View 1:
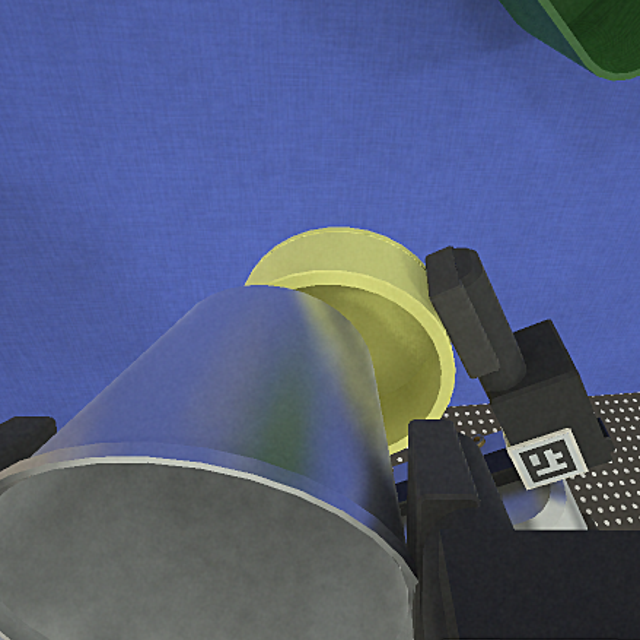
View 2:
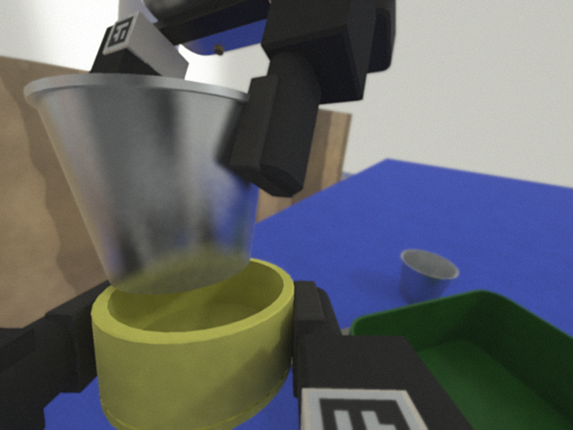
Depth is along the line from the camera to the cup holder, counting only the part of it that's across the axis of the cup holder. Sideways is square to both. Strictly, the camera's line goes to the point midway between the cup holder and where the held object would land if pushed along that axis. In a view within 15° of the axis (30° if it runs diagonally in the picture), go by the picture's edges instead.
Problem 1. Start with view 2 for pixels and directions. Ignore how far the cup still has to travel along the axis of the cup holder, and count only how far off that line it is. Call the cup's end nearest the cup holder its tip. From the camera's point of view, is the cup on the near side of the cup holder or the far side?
The far side.
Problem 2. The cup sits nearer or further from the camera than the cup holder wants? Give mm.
Further, 13.3 mm.
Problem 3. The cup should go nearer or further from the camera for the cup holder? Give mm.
Nearer, 13.3 mm.
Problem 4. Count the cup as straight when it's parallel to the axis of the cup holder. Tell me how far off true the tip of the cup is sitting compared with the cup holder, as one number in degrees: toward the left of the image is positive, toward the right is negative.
-3.0°
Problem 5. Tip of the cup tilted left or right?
Right
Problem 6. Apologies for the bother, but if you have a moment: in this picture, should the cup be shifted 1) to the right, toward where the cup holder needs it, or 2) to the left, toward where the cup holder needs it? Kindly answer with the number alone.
1
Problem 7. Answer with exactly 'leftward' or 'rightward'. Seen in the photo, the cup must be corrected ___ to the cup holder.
rightward
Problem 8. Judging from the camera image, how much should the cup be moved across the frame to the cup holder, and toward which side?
5.6 mm toward the right
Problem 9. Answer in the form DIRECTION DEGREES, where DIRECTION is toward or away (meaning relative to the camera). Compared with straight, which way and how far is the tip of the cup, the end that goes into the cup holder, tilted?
away 1.6
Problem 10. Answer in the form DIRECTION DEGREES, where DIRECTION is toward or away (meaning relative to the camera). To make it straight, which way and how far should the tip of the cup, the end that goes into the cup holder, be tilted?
toward 1.6
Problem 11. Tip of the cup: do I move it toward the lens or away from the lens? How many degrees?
Toward the lens, 1.6°
